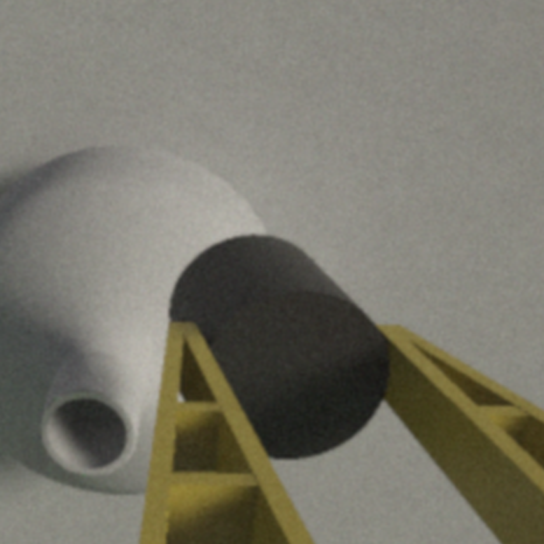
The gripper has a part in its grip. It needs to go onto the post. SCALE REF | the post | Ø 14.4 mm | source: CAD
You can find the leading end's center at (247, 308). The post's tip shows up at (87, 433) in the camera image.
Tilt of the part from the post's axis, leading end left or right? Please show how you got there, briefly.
Leading end at (247, 308)
20 mm back along its center line: (292, 374)
If it were straight, that would be at (253, 374)
The difference has a component of 39.1 px right
At about 9.37 px/mm, that's 39.1 / 9.37 = 4.2 mm
Its back end leans asin(4.2 / 20) = 12° that way, so its leading end points left
Answer: left
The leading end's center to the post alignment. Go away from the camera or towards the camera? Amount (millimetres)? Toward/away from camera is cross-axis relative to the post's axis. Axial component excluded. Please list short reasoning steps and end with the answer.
Leading end at (247, 308), post at (87, 433)
Gap along the axis ≈ 6.0 mm
Pushed straight on, it lands at (246, 292)
Its miss has a component of 159.8 px towards the camera
Scale that way ≈ 6.39 px/mm
Offset = 159.8 / 6.39 = 25.0 mm
Answer: away, 25.0 mm
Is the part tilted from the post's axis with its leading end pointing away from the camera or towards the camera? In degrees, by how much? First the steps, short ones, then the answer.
Leading end at (247, 308)
20 mm back along its center line: (292, 374)
If it were straight, that would be at (253, 374)
The difference has a component of 3.9 px towards the camera
At about 8.13 px/mm, that's 3.9 / 8.13 = 0.5 mm
Its back end leans asin(0.5 / 20) = 1° that way, so its leading end points away from the camera
Answer: away, 1 degree
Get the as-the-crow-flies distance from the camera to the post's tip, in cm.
15.4 cm
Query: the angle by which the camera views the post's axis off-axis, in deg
30 degrees
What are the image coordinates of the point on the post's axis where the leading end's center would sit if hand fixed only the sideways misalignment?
(82, 454)
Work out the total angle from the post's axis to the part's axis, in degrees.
12 degrees
